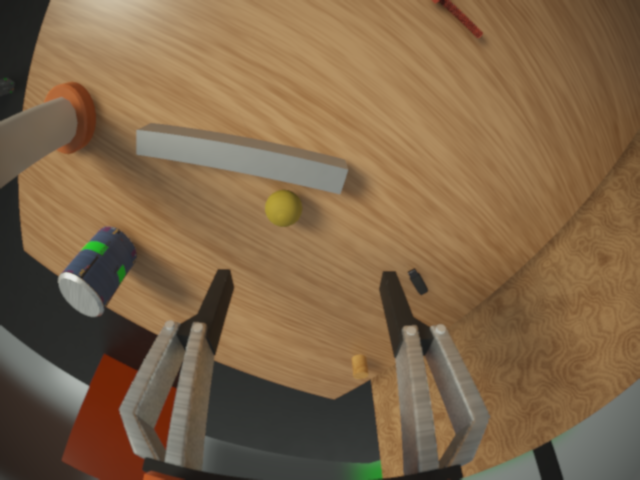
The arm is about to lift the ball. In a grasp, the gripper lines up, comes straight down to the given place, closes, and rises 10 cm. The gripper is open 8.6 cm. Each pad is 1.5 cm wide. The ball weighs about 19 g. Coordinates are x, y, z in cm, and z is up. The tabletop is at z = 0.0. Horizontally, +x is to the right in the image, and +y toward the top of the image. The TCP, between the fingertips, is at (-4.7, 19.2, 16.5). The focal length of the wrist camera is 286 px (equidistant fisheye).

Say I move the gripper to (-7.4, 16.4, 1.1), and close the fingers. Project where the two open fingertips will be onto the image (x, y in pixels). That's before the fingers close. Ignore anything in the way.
(246, 200) and (325, 201)

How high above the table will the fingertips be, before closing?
1.1 cm

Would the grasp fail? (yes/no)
no
